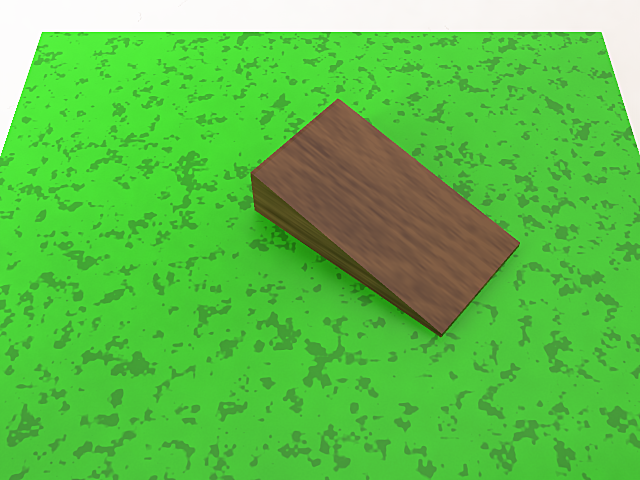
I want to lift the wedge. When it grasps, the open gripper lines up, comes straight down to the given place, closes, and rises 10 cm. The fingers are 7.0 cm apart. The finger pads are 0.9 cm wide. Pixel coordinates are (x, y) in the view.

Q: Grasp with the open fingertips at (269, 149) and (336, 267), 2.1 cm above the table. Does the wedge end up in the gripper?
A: No
